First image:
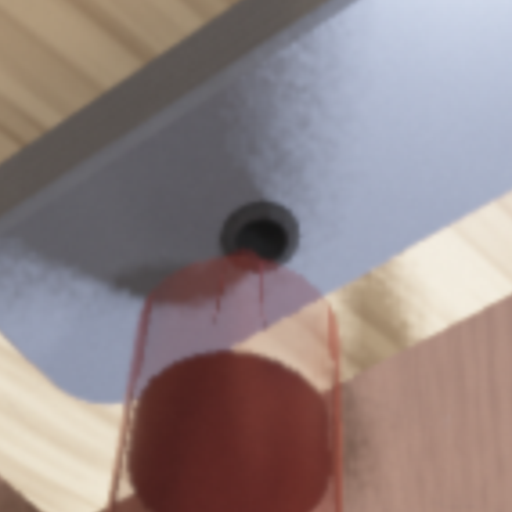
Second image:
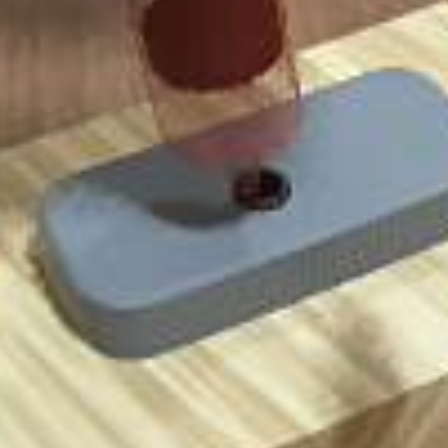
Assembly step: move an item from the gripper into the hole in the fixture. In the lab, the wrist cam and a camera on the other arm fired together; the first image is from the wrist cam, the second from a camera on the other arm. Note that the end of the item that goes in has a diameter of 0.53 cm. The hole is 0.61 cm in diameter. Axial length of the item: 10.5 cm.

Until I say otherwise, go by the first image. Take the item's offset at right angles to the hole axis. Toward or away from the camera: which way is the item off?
Away from the camera

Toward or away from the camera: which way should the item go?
Toward the camera

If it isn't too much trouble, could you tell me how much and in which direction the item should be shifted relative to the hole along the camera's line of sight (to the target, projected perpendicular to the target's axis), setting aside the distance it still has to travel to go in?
1.7 mm toward the camera

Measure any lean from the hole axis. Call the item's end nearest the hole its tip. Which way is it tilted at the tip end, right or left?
right

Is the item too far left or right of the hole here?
left

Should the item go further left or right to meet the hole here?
right

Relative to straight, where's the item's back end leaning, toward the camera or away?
It's leaning toward the camera.

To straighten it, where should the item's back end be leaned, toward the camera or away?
It should be leaned away from the camera.

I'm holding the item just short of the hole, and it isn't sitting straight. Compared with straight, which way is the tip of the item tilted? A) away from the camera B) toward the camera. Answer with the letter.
A
